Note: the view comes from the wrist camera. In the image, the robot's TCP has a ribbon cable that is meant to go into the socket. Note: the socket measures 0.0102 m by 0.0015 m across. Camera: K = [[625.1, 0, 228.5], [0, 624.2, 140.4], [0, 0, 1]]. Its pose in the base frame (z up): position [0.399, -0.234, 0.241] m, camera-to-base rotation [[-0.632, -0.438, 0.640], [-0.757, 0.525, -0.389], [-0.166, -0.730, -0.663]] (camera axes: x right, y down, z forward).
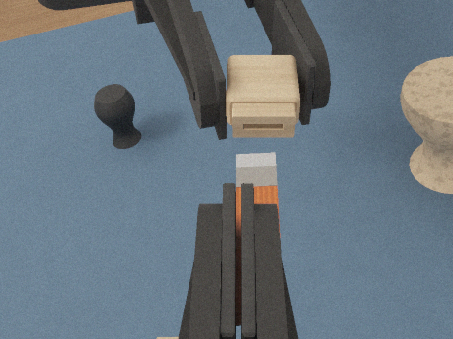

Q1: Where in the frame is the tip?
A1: (255, 154)
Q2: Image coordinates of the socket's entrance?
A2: (263, 127)
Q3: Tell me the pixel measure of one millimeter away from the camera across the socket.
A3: 2.7
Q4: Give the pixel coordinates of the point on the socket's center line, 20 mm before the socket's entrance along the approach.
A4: (265, 186)
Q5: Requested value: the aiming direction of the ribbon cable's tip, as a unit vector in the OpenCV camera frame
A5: [0.01, -0.72, 0.69]
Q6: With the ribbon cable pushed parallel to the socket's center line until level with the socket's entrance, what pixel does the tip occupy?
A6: (254, 105)
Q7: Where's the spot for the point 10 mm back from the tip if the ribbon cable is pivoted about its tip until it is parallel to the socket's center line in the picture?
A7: (256, 187)
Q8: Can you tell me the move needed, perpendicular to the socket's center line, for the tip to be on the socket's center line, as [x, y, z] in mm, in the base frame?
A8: [-0.4, -1.3, -8.1]
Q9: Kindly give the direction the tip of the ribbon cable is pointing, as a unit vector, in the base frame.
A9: [0.75, -0.66, 0.06]
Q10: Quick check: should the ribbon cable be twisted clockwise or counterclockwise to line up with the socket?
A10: clockwise
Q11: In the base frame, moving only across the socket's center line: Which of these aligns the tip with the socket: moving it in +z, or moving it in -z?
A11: -z
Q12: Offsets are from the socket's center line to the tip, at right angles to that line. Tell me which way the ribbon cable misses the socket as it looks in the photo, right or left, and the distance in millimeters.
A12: Left, 2.1 millimeters
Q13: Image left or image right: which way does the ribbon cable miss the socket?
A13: Image left
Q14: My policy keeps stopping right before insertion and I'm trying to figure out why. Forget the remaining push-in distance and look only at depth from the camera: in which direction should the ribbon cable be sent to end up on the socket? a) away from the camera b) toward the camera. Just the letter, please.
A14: a
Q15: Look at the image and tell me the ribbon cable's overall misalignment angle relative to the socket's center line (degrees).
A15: 0 degrees
